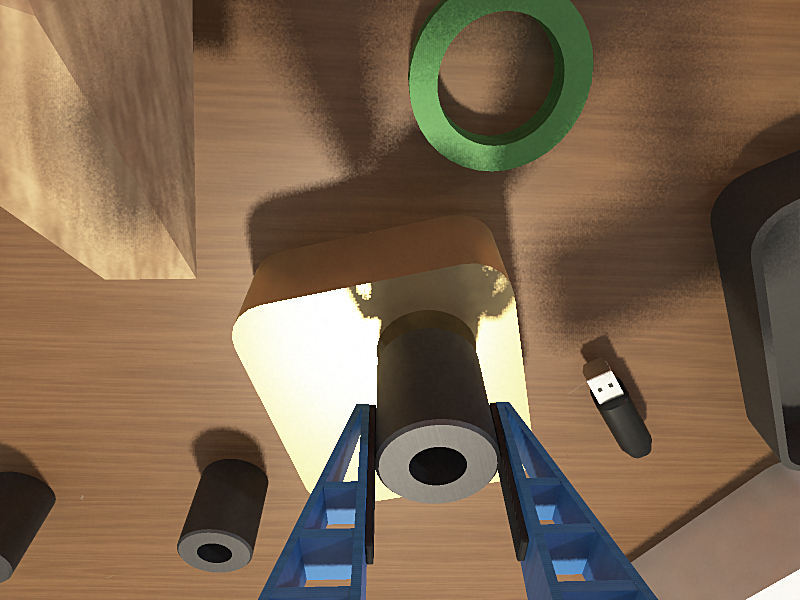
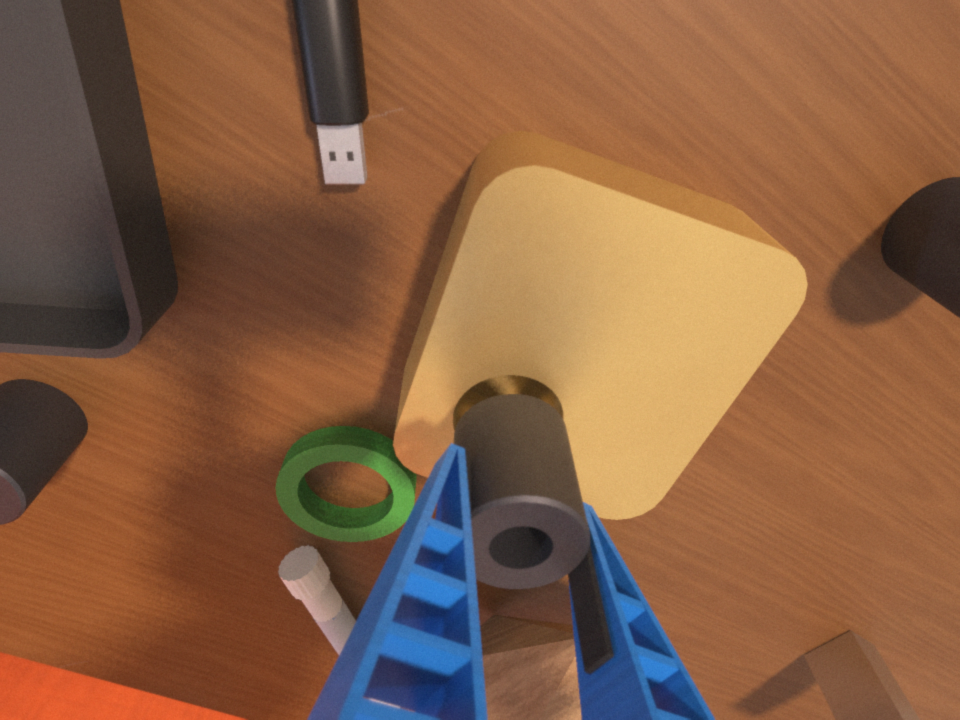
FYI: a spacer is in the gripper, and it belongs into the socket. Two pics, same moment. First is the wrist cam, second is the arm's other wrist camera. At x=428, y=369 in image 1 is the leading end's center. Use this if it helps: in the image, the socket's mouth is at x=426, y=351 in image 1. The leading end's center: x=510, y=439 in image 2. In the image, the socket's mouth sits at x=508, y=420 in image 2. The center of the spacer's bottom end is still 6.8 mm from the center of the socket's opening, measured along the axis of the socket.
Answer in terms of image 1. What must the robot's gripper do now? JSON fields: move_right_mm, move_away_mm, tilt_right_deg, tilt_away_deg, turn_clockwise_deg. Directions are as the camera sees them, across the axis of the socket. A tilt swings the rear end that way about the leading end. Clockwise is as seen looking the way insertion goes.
{"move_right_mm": 0.0, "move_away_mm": -0.2, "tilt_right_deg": 0, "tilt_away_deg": 0, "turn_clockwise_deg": 0}
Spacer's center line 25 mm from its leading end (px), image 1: x=436, y=450
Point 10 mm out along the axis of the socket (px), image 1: x=429, y=377
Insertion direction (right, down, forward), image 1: [-0.02, -0.55, 0.83]
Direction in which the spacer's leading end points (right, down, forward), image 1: [-0.02, -0.55, 0.83]
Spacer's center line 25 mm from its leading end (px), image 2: x=519, y=530
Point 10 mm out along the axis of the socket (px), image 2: x=510, y=450
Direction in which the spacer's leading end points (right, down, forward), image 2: [-0.02, -0.55, 0.83]
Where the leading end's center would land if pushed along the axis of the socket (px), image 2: x=508, y=419
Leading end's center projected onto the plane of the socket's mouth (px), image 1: x=426, y=351
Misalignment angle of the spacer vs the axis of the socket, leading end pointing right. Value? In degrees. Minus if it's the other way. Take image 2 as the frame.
0
